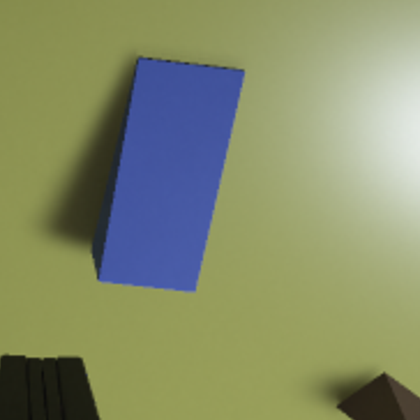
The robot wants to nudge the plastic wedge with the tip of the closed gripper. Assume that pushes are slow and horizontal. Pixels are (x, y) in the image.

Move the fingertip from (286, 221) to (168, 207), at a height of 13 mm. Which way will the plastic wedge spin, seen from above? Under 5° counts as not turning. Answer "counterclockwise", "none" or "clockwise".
none
